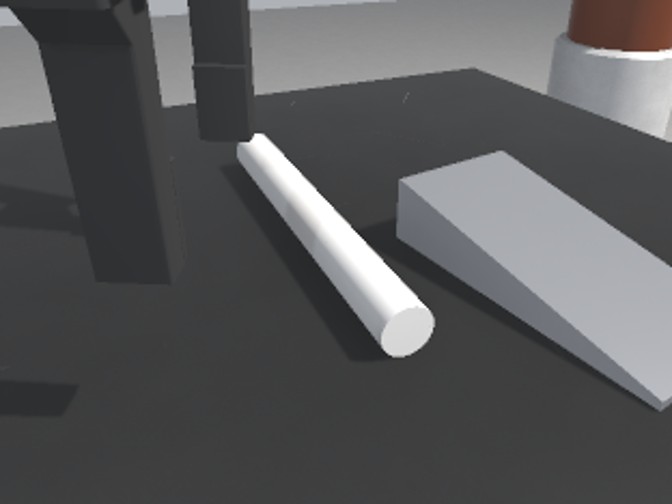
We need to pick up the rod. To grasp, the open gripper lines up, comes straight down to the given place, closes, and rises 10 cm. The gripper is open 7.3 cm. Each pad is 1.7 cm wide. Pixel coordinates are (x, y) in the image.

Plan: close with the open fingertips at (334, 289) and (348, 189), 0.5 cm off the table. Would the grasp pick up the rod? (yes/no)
no
